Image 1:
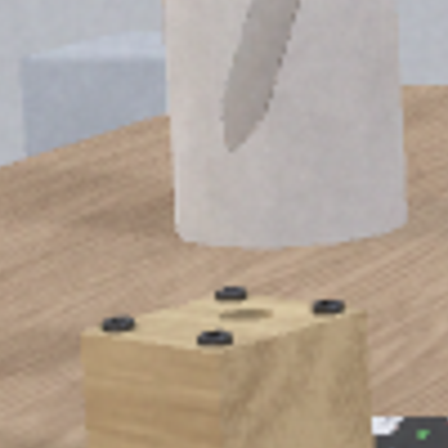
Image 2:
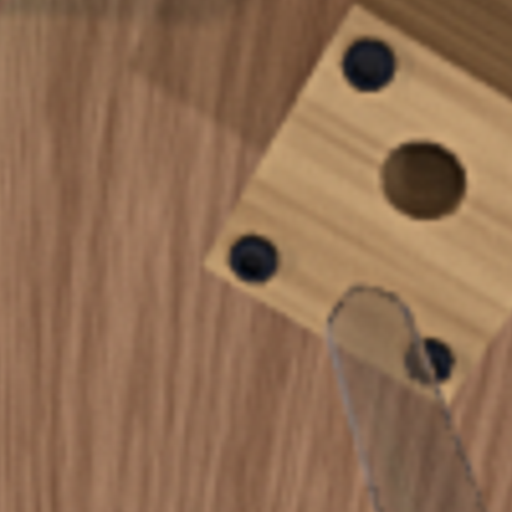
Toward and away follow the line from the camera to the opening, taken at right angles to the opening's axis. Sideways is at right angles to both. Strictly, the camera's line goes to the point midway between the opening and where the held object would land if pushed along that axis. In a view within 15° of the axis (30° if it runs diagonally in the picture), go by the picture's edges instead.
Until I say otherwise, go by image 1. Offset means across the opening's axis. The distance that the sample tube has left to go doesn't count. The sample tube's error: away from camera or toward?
Away from the camera.
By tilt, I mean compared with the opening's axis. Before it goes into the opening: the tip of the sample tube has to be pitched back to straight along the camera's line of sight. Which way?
Toward the lens
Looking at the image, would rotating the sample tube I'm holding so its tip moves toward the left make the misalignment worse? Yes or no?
Yes
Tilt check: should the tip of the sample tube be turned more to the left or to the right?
right
